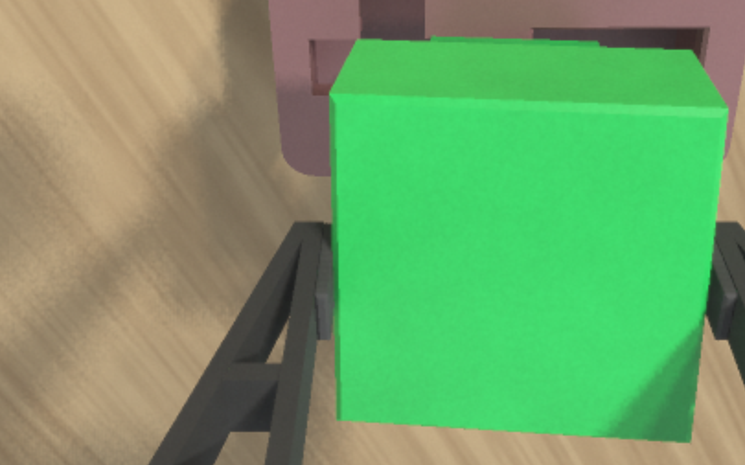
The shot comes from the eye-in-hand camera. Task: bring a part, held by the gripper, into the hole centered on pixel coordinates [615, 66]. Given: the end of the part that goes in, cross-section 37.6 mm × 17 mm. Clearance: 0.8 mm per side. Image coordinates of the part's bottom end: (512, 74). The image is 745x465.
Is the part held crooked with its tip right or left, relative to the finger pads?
right
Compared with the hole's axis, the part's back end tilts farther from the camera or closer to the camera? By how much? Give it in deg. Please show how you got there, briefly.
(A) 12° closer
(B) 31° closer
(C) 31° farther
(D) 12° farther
Tip at (512, 74)
50 mm back along its center line: (514, 163)
If it were straight, that would be at (536, 209)
The difference has a component of 45.6 px closer to the camera
At about 4.5 px/mm, that's 45.6 / 4.5 = 10.1 mm
Its back end leans asin(10.1 / 50) = 12° that way, so its tip points farther from the camera
Final answer: A
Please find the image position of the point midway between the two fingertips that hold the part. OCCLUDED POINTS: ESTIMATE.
(514, 243)
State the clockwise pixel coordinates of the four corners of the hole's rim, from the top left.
(533, 31), (705, 30), (694, 100), (529, 100)
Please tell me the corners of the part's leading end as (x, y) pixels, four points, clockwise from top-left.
(431, 36), (598, 41), (593, 112), (430, 105)
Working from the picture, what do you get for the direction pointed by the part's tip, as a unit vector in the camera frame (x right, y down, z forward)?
[0.09, -0.30, 0.95]
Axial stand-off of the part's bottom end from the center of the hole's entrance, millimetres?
3.3 mm
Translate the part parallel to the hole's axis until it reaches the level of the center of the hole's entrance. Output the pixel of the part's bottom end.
(511, 67)
